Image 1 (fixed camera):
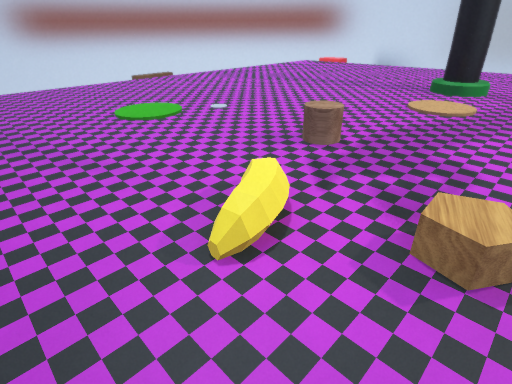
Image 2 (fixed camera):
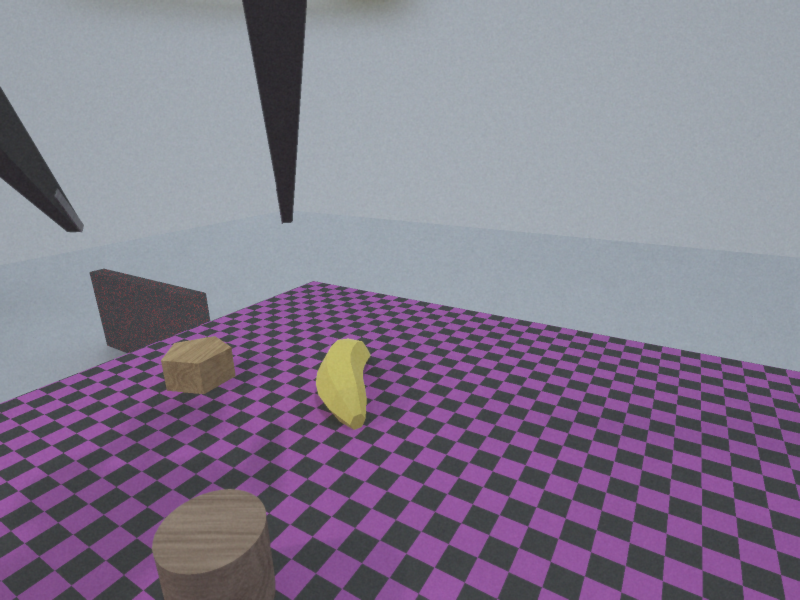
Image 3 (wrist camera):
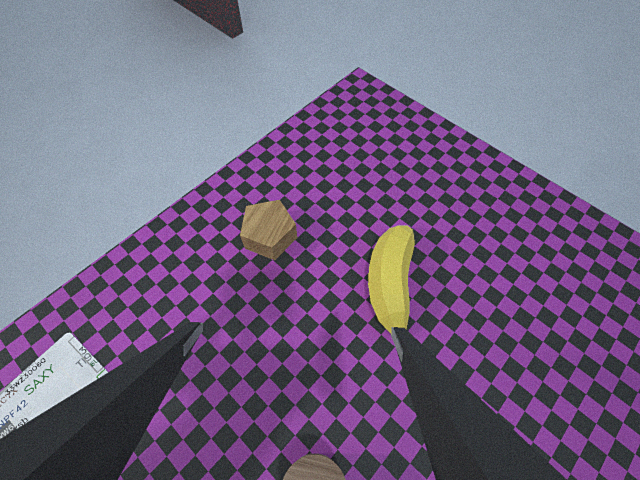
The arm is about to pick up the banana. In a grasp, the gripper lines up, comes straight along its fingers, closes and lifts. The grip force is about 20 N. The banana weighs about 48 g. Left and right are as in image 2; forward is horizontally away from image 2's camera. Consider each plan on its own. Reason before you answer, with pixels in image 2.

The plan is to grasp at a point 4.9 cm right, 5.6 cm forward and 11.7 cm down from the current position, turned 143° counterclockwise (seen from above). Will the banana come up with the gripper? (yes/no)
Open fingertips: (282, 379) and (389, 407)
Their height above the table: 2.0 cm
Way in: clear.
The fingers overlap it by 1.0 cm from their tips.
They meet a corner or a slope.
That's too steep for friction to hold.
Answer: no

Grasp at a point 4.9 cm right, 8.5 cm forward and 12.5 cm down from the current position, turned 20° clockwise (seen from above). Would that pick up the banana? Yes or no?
Open fingertips: (284, 376) and (396, 385)
Their height above the table: 1.2 cm
Way in: clear.
The fingers overlap it by 2.1 cm from their tips.
Width at the pads: 3.5 cm
Once gripped, the pads press on it about 20° from head-on.
Weight: about 48 g
Center of mass: (344, 373)
The pads can hold that.
Answer: Yes
